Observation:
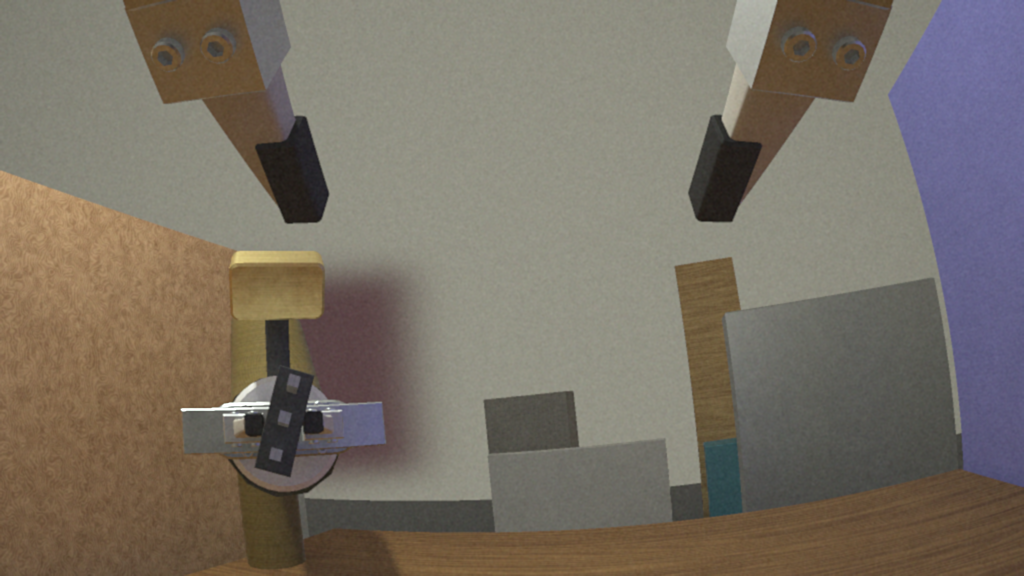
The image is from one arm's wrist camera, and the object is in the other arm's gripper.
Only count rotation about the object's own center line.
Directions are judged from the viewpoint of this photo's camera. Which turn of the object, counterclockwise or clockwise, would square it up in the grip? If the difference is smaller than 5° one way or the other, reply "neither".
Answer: counterclockwise

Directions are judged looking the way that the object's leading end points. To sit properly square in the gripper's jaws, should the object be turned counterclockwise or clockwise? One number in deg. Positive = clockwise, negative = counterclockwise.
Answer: 18

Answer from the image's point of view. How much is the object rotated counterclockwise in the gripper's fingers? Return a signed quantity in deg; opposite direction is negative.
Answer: -18
